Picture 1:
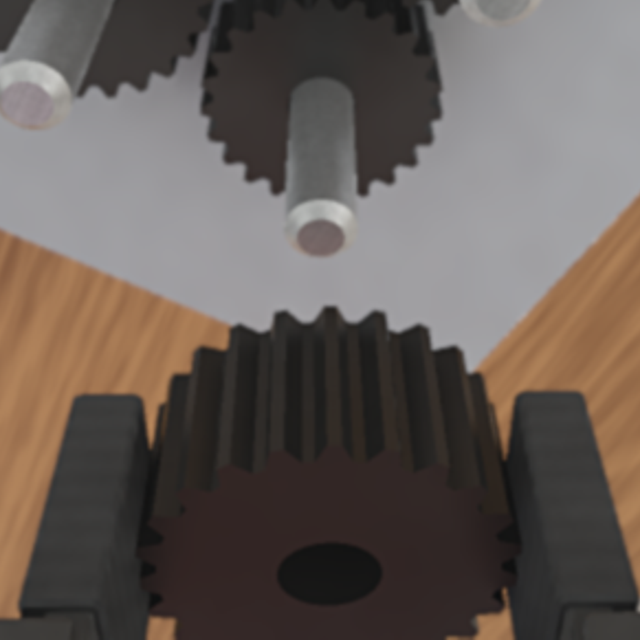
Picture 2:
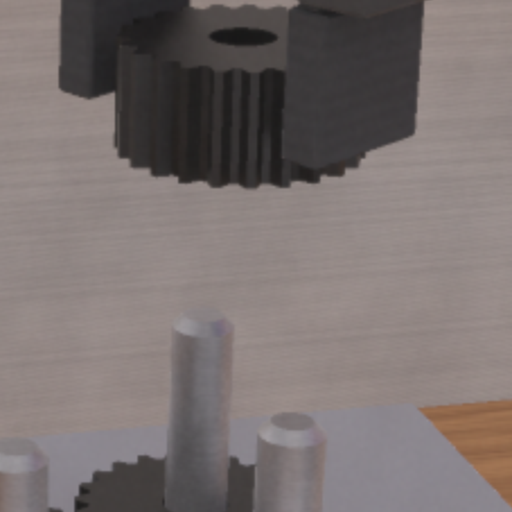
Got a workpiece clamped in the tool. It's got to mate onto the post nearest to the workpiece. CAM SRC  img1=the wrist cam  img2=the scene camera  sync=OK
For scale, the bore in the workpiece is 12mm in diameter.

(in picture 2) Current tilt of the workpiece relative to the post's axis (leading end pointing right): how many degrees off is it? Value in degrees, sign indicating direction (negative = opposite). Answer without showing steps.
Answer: 1
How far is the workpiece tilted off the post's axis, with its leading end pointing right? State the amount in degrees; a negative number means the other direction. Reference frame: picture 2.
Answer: 1
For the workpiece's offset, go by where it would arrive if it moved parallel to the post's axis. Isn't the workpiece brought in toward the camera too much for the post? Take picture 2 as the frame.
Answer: No
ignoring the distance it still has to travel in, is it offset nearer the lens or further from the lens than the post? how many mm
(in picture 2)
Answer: further from the lens, 7.1 mm
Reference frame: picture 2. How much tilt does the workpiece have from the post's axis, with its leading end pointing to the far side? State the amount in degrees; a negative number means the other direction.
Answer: -1
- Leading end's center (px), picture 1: (326, 430)
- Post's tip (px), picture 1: (320, 238)
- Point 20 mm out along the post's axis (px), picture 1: (320, 334)
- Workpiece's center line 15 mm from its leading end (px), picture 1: (328, 533)
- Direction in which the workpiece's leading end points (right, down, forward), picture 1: [-0.03, -0.54, 0.84]
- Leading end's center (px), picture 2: (239, 149)
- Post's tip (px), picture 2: (203, 314)
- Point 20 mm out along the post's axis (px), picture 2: (208, 207)
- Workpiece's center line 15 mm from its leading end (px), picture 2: (242, 66)
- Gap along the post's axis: 28.6 mm
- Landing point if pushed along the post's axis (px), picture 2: (232, 301)
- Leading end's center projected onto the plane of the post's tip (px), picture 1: (326, 281)
